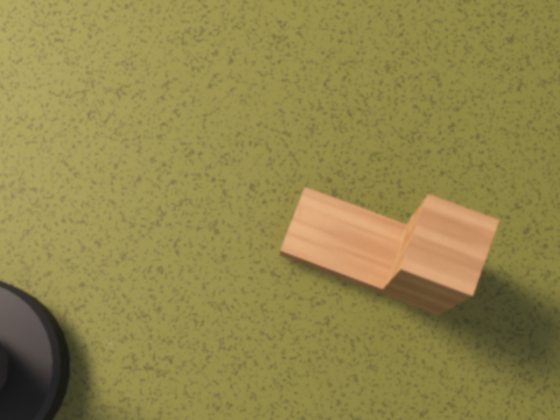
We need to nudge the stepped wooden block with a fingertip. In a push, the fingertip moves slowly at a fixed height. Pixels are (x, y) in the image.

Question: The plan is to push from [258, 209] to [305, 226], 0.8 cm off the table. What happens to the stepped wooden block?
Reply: It slides along with almost no turn.
